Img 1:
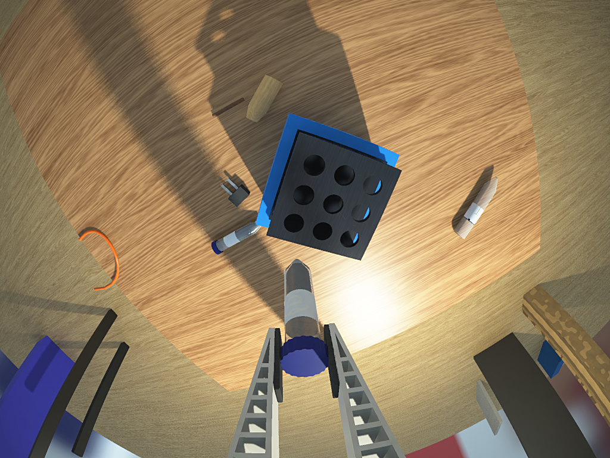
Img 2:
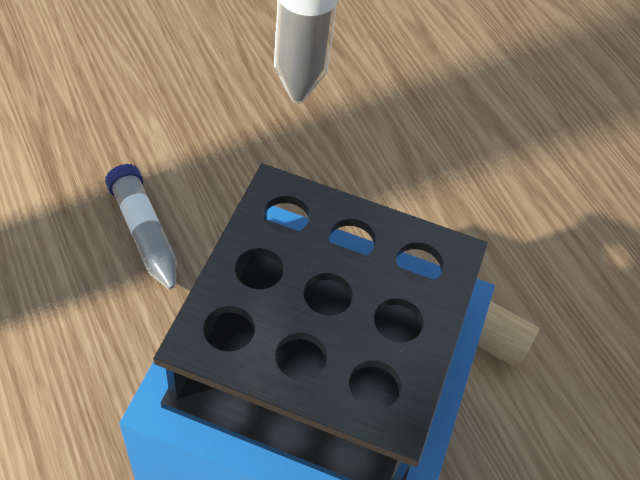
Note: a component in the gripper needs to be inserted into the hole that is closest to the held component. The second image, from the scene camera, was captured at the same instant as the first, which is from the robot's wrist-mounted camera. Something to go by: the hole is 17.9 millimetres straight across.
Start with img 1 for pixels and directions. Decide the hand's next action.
It's lined up and straight, so slide it straight in.
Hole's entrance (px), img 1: (293, 223)
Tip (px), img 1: (296, 261)
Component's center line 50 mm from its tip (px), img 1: (300, 312)
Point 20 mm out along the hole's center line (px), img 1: (294, 233)
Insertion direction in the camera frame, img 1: [-0.07, -0.42, 0.90]
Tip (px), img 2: (297, 99)
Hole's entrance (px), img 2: (286, 214)
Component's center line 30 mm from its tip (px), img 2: (304, 26)
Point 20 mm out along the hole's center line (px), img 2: (289, 181)
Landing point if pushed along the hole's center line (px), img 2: (286, 214)
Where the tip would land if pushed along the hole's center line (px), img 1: (294, 223)
